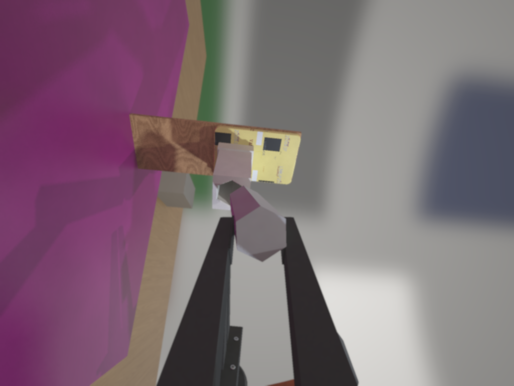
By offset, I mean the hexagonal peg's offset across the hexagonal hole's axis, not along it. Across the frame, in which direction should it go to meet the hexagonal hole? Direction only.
left

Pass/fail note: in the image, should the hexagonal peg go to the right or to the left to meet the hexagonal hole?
To the left

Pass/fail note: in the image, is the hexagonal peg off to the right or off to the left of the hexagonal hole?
Off to the right

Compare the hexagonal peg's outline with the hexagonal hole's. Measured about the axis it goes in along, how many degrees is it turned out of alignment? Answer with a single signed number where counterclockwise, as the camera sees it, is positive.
+7 degrees

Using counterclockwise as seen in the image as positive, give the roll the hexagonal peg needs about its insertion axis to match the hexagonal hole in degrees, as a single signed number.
-7

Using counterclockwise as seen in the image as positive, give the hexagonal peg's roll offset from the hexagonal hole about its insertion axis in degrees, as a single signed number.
7

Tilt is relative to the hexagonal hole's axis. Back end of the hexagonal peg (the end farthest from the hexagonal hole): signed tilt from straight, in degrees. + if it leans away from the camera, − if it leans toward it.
-28°

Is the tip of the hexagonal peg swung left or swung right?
It's swung left.
